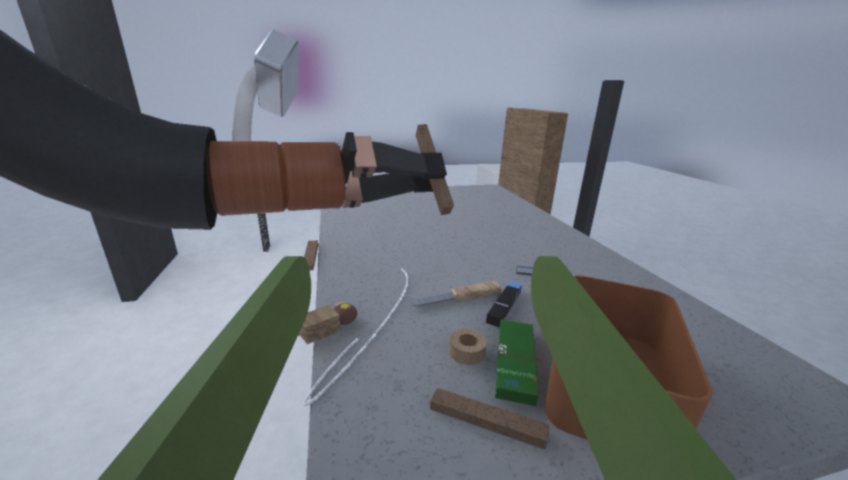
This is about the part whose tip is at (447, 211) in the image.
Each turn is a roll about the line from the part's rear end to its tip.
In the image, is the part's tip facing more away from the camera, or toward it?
toward

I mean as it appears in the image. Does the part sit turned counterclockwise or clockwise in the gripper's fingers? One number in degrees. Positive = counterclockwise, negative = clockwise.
+9
